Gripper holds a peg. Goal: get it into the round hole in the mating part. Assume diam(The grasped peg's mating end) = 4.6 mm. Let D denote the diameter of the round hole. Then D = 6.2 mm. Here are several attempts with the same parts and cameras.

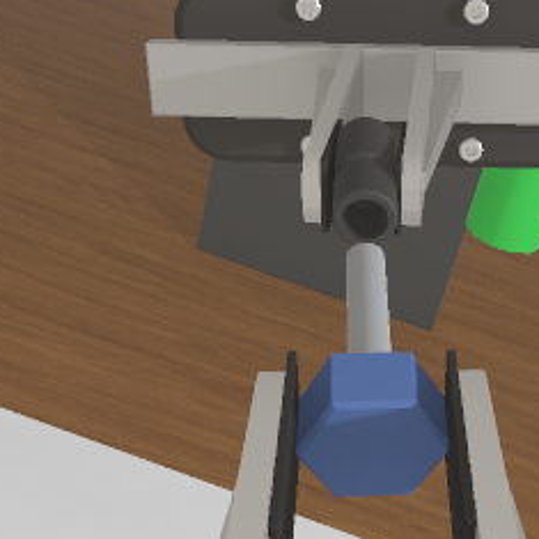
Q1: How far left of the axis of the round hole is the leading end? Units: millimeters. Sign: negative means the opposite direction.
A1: 0.0
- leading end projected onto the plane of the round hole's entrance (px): (365, 202)
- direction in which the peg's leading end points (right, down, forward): [-0.07, -0.62, 0.78]

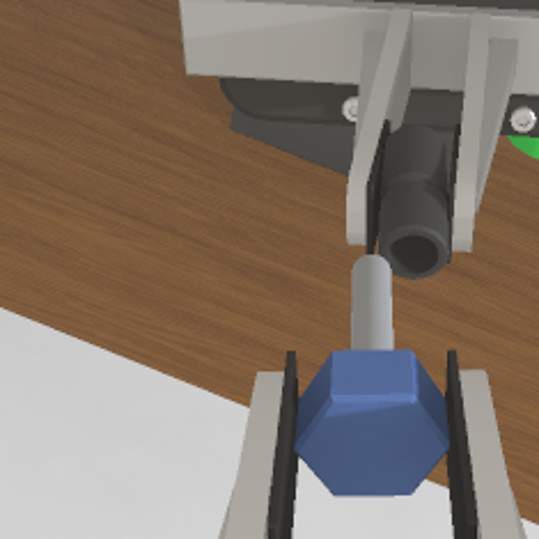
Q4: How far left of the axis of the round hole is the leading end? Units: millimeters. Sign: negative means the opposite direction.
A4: 5.0
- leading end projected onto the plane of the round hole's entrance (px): (372, 256)
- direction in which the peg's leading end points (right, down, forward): [-0.05, -0.57, 0.82]

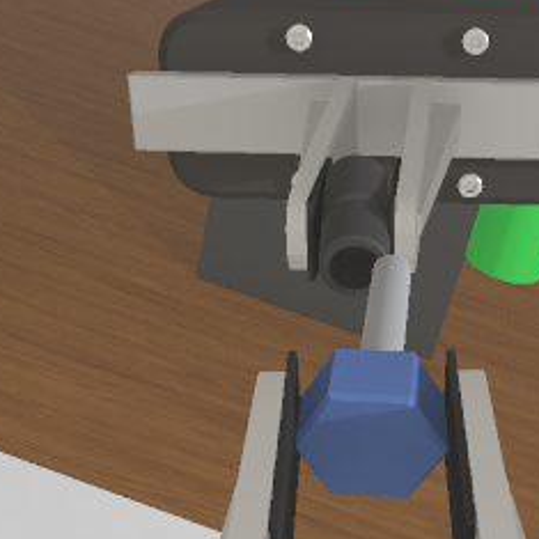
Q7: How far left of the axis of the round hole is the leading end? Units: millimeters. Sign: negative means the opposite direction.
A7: -4.6
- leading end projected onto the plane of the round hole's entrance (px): (392, 267)
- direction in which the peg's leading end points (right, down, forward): [0.04, -0.57, 0.82]

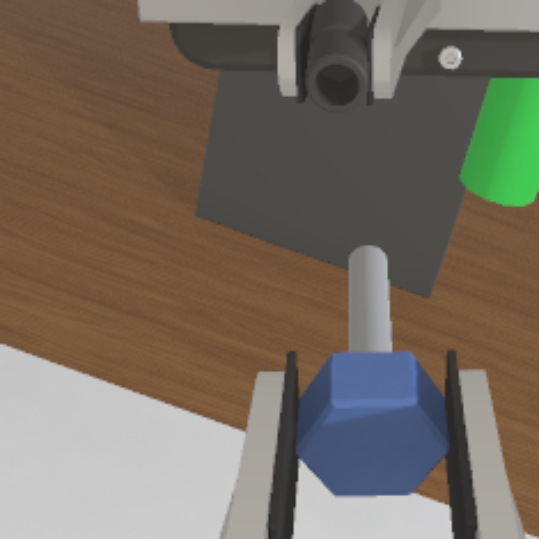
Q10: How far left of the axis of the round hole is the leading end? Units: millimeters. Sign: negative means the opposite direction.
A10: -4.6
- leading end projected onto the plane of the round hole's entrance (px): (367, 142)
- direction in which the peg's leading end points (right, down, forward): [-0.06, -0.61, 0.79]
